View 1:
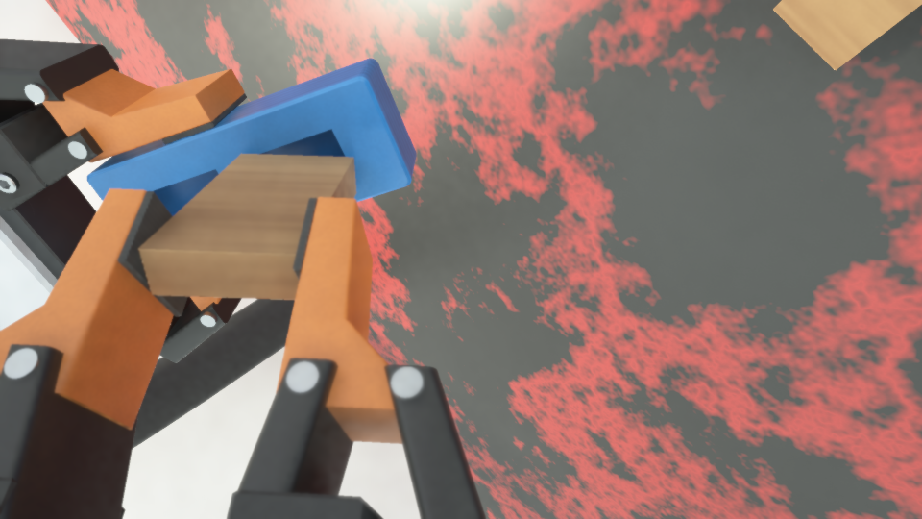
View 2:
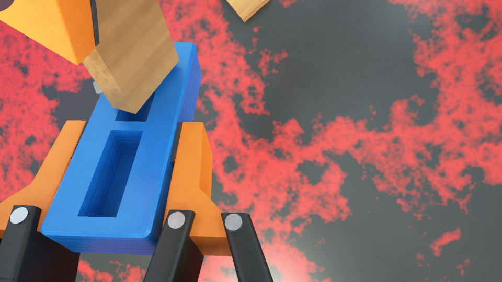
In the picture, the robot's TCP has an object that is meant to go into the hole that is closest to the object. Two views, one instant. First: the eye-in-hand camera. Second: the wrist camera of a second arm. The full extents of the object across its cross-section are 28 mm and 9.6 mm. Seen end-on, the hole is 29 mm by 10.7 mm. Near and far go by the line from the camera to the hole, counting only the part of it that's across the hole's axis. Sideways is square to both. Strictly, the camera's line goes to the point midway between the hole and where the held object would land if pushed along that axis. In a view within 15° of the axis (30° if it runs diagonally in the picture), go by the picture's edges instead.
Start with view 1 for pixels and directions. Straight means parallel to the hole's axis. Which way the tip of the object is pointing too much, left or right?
It points too much to the right.
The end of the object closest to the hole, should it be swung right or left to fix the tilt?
It should be swung left.
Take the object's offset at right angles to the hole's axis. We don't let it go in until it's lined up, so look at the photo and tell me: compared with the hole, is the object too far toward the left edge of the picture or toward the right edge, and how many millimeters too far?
Toward the right edge, 3.1 mm
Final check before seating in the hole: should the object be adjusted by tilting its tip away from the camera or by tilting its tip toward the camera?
It should be adjusted by tilting its tip 3° toward the camera.
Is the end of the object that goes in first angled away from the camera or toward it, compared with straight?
away
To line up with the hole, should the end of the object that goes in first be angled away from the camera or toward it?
toward
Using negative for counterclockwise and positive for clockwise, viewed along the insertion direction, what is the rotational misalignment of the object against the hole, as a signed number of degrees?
+21°
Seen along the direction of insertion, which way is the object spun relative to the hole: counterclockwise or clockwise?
It's spun clockwise.
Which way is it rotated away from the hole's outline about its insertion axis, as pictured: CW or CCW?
CW
